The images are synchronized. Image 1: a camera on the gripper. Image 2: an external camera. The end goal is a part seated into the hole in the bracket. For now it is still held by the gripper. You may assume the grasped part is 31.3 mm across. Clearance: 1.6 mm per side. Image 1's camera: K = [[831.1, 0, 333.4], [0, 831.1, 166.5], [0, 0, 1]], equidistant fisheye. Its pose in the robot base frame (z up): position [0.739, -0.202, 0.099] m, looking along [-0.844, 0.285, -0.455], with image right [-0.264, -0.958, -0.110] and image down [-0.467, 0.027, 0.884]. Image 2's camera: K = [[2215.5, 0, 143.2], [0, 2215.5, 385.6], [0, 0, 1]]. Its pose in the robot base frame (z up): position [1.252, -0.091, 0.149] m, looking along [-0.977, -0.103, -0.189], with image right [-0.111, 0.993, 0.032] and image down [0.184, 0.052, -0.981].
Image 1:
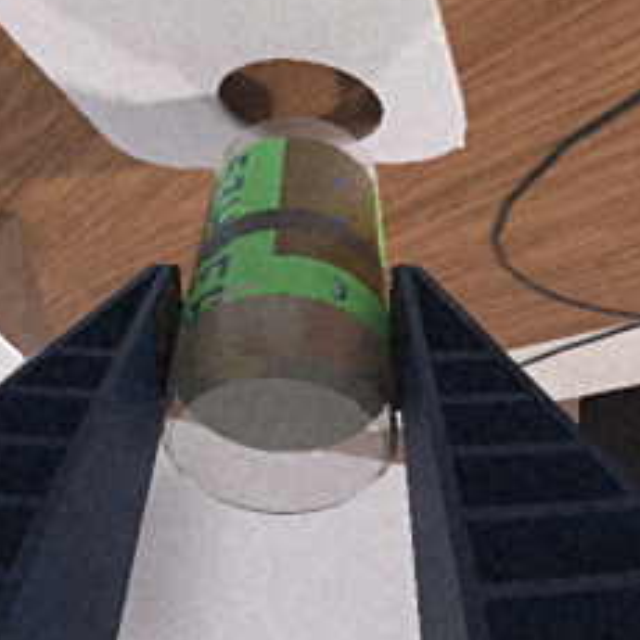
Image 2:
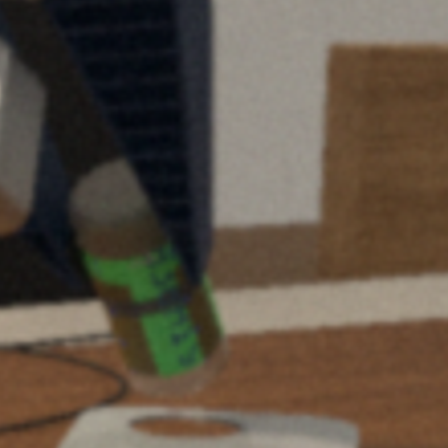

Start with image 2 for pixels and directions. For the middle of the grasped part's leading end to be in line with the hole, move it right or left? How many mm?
2 mm right
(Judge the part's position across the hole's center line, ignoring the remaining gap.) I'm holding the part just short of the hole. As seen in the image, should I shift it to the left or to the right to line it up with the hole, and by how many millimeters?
To the right, 2 mm
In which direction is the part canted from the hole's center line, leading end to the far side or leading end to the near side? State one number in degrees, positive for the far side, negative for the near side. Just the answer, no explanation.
30.0
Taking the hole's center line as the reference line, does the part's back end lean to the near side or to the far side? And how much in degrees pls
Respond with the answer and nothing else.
30.0° to the near side
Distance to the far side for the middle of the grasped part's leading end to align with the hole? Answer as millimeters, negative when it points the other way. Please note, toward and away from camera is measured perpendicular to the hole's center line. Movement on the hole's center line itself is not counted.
1
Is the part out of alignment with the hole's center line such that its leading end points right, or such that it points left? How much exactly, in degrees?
16.1° right
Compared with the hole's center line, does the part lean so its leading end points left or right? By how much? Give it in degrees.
16.1° right
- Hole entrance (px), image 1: (299, 107)
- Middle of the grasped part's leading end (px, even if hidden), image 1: (296, 184)
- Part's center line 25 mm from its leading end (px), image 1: (290, 260)
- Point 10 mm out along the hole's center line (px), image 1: (293, 149)
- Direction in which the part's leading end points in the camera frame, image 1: [0.00, -0.50, 0.87]
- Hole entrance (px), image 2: (185, 426)
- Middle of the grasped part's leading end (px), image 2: (180, 366)
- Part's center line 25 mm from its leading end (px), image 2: (158, 303)
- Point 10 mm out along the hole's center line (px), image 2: (186, 393)
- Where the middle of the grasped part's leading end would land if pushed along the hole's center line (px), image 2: (178, 426)
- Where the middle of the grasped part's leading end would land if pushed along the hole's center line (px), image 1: (308, 104)
